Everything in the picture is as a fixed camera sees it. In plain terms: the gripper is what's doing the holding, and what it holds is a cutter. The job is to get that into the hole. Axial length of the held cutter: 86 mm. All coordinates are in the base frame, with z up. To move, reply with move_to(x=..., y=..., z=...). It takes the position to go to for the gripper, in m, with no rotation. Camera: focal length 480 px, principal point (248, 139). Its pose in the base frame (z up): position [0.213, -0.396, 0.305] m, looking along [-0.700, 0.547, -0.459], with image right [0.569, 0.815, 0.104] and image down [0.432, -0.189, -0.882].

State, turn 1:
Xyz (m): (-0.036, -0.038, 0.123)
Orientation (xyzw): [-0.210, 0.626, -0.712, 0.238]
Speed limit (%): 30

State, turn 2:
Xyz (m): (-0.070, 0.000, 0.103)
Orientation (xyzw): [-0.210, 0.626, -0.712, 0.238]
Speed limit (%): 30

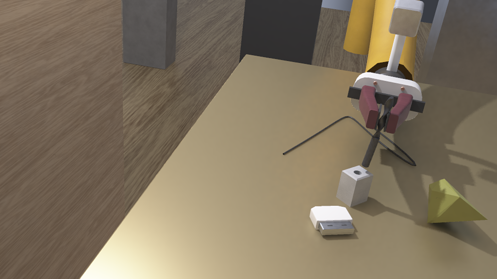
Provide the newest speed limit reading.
30%
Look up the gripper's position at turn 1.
(-0.036, -0.038, 0.123)
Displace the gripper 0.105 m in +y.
move_to(x=-0.070, y=0.105, z=0.103)
